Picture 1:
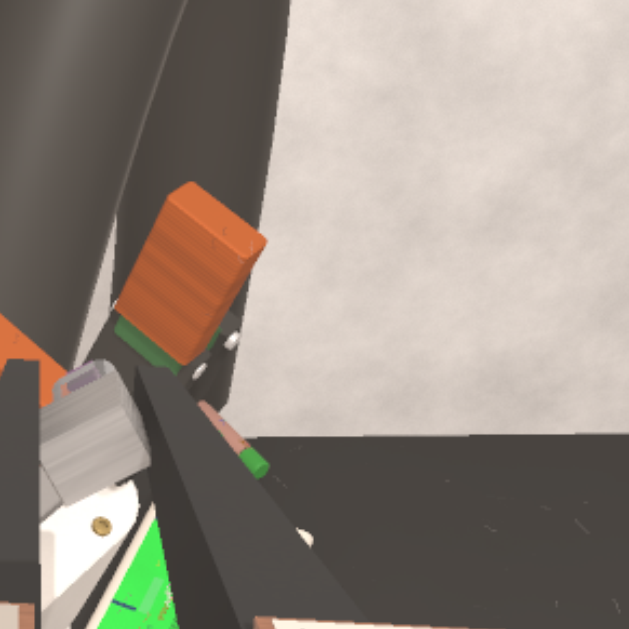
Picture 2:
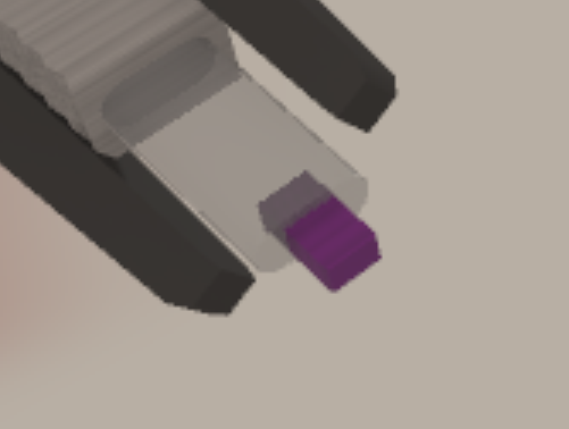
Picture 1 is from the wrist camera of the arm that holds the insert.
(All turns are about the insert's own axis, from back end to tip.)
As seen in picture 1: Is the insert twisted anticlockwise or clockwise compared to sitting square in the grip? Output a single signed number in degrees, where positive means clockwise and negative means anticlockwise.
-32
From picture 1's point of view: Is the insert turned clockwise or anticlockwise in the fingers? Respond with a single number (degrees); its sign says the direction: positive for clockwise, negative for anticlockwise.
-32
